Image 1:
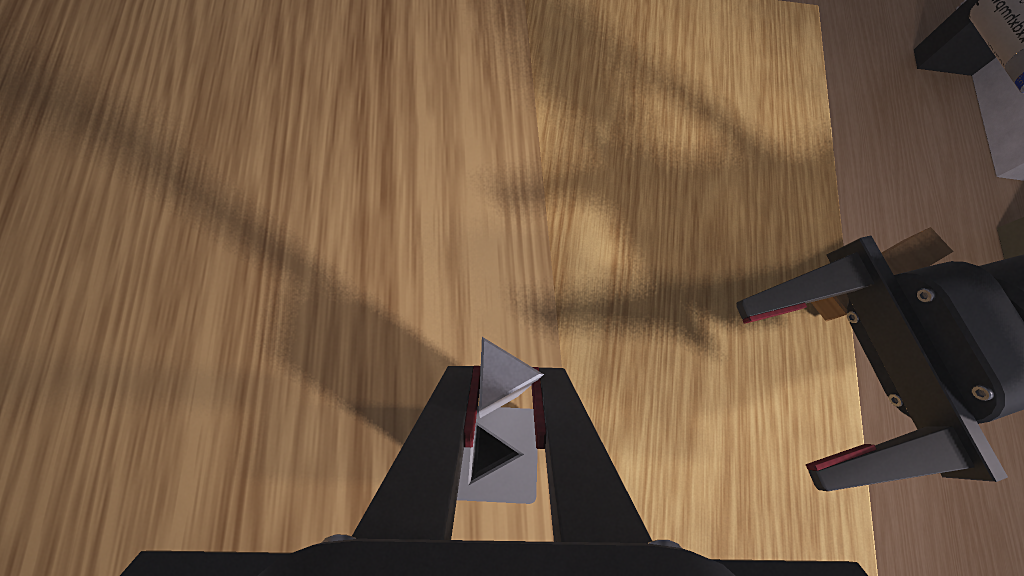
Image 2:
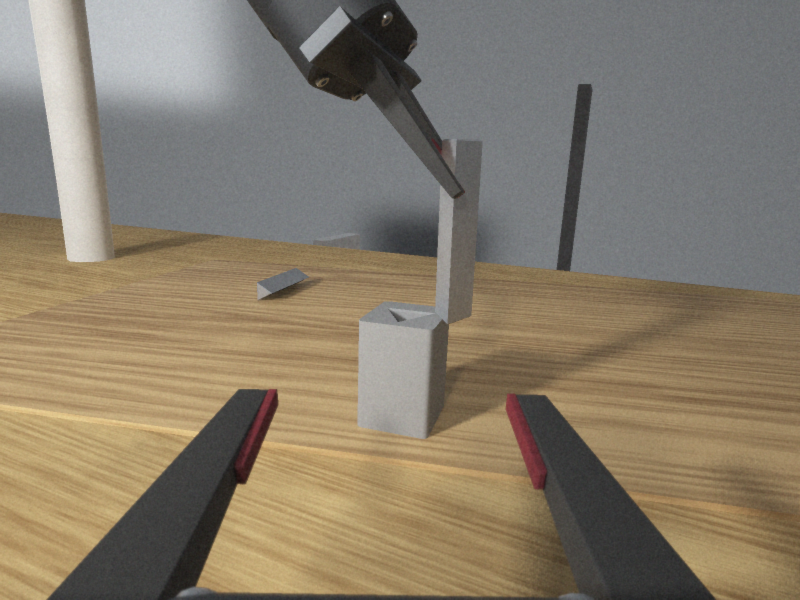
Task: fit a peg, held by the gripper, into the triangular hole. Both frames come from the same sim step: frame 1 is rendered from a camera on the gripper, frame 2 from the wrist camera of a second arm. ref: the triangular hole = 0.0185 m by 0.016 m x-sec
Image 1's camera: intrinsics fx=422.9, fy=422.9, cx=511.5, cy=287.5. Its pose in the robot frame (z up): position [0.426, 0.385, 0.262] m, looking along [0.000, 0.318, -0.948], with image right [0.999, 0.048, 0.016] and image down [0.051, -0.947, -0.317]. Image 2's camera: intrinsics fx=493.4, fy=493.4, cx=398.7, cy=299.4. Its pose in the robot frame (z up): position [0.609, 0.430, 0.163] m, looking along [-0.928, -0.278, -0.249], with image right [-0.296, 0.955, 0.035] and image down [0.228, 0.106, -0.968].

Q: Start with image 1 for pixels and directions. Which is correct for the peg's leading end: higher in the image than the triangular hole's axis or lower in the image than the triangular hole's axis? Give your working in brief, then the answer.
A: Tip at [493, 396], triangular hole at [488, 452]
Gap along the axis ≈ 0.5 mm
Pushed straight in, it lands at [493, 396]
Its miss has a component of 56.1 px toward the top of the picture
Scale that way ≈ 3.0 px/mm
Offset = 56.1 / 3.0 = 18.7 mm
=> Higher
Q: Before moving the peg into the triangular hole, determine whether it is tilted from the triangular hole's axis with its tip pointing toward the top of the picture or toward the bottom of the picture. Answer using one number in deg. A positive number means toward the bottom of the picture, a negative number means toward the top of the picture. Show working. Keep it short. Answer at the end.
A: Tip at [493, 396]
50 mm back along its center line: [498, 382]
If it were straight, that would be at [487, 381]
The difference has a component of 1.0 px toward the bottom of the picture
At about 4.19 px/mm, that's 1.0 / 4.19 = 0.2 mm
Its rear end leans asin(0.2 / 50) = 0° that way
=> 0
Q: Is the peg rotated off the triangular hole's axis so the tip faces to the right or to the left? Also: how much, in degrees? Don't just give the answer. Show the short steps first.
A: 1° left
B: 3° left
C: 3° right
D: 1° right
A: Tip at [493, 396]
50 mm back along its center line: [498, 382]
If it were straight, that would be at [487, 381]
The difference has a component of 10.7 px to the right
At about 4.11 px/mm, that's 10.7 / 4.11 = 2.6 mm
Its rear end leans asin(2.6 / 50) = 3° that way, so its tip points to the left
=> B
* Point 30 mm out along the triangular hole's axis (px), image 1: [484, 458]
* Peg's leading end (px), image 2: [451, 318]
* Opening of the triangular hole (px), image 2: [406, 314]
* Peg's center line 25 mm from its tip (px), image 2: [454, 257]
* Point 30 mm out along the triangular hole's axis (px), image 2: [409, 241]
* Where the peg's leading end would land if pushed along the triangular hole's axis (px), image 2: [451, 319]
